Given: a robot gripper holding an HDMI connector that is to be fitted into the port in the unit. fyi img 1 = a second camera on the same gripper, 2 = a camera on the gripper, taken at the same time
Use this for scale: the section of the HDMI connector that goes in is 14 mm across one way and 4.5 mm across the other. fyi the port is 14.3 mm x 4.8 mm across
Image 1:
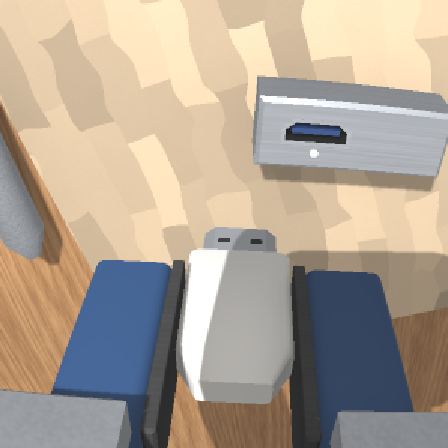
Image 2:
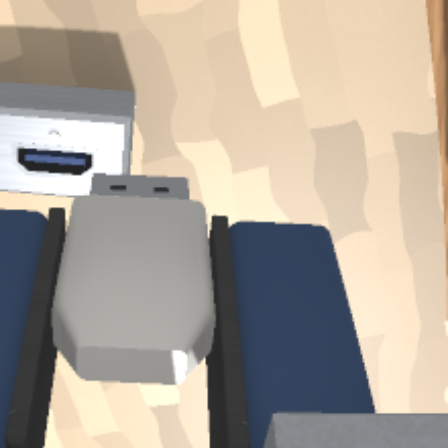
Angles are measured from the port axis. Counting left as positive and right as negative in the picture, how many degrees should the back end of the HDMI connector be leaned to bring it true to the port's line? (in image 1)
-2°

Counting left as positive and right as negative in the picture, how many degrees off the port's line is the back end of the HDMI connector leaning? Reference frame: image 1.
2°

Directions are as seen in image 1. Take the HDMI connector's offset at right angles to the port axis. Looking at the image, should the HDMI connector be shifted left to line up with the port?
No

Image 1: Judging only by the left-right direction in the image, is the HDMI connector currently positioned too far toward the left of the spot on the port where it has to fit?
Yes

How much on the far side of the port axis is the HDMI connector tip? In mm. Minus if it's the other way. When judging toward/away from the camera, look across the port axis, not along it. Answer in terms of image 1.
6.9

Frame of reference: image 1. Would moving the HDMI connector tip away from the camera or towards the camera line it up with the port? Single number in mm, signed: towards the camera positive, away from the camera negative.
6.9

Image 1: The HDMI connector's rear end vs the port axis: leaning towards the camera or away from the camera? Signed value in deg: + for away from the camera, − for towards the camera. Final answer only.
-1
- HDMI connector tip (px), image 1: (240,236)
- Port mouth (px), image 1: (316,133)
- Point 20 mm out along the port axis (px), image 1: (328,179)
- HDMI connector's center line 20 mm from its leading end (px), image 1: (237,306)
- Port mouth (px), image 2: (54,161)
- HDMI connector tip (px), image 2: (139,187)
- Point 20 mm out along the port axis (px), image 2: (34,217)
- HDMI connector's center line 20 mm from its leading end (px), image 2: (136,266)
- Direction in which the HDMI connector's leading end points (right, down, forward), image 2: [0.02, -0.56, 0.83]
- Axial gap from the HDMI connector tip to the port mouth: 26.0 mm
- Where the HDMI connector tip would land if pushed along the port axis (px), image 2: (149,116)
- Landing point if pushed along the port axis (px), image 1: (239,169)
